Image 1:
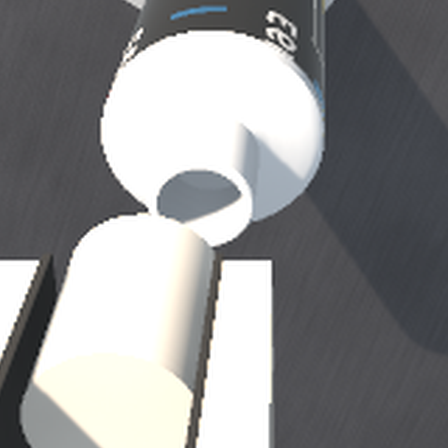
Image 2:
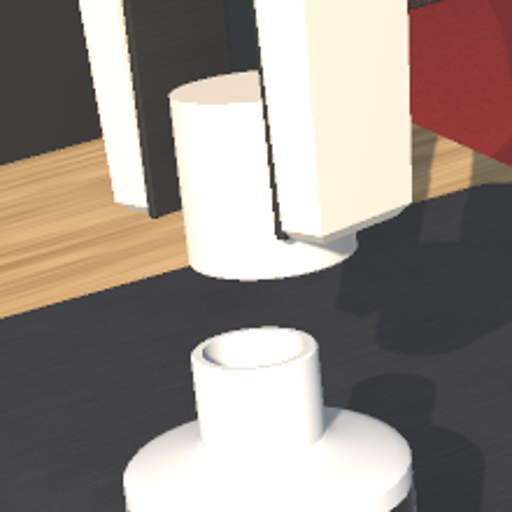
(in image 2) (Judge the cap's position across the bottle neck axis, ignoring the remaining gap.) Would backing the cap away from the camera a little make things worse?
No
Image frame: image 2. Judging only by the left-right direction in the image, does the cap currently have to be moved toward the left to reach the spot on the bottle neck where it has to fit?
Yes
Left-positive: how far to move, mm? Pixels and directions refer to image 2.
3.8 mm
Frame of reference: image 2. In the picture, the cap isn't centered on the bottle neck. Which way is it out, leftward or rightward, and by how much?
Rightward, 3.8 mm
